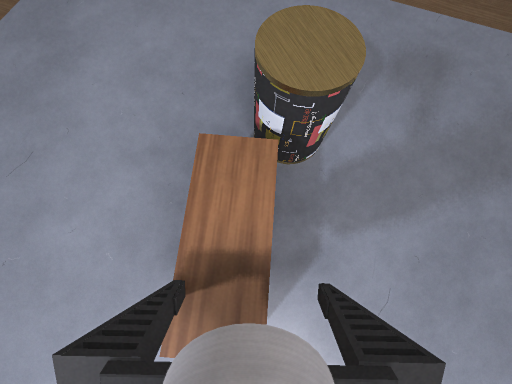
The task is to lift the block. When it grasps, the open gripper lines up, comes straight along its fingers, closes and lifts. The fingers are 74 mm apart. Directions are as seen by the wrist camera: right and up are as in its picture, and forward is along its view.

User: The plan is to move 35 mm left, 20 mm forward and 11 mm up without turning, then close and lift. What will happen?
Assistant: A finger hits the block on the way in.
